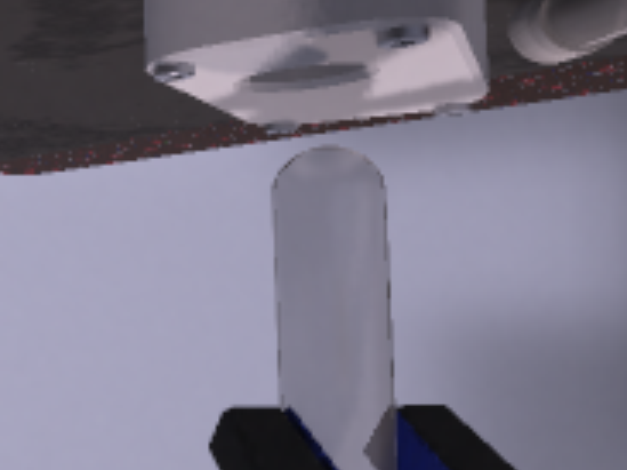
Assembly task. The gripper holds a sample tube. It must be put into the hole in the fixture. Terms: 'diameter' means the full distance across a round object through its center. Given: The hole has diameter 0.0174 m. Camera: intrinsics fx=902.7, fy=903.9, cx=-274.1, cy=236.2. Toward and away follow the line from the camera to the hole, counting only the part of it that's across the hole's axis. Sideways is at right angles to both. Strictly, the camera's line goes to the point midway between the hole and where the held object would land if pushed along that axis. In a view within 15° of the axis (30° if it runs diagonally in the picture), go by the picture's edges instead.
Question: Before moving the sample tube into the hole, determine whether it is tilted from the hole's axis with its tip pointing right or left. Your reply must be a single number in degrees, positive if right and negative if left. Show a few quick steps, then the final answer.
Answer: Tip at [325, 147]
30 mm back along its center line: [332, 338]
If it were straight, that would be at [332, 338]
The difference has a component of 0.0 px left
At about 7.71 px/mm, that's 0.0 / 7.71 = 0.0 mm
Its tail end leans asin(0.0 / 30) = 0° that way
So: 0
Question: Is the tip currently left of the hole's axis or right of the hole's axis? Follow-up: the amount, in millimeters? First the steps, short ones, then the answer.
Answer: Tip at [325, 147], hole at [303, 78]
Gap along the axis ≈ 11.3 mm
Pushed straight in, it lands at [322, 76]
Its miss has a component of 18.7 px right
Scale that way ≈ 7.52 px/mm
Offset = 18.7 / 7.52 = 2.5 mm
So: right, 2.5 mm
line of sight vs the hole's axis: 79°
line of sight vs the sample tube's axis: 83°
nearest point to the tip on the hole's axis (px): [306, 149]
